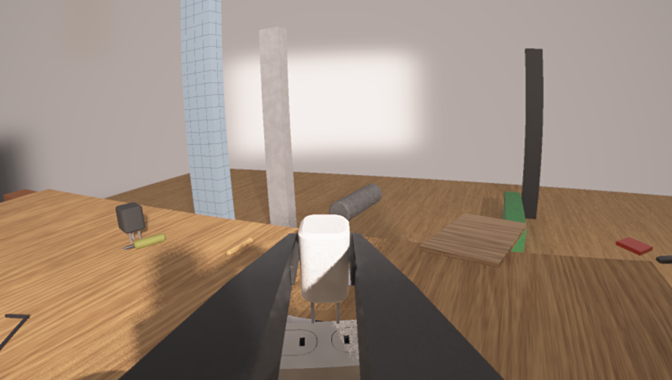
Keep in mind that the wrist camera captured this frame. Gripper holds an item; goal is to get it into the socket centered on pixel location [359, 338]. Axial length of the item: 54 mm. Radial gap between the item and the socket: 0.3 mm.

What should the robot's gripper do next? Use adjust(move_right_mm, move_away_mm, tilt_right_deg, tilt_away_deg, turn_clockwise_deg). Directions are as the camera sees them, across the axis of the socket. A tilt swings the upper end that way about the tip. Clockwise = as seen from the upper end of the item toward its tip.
adjust(16.7, -6.3, -2, 3, -3)
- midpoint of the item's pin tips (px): [325, 320]
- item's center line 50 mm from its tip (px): [324, 232]
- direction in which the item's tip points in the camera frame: [0.00, 0.96, 0.29]
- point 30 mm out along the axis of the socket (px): [358, 288]
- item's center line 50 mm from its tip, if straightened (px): [320, 229]
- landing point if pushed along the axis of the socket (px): [326, 332]
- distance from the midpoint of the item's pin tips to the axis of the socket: 17.9 mm
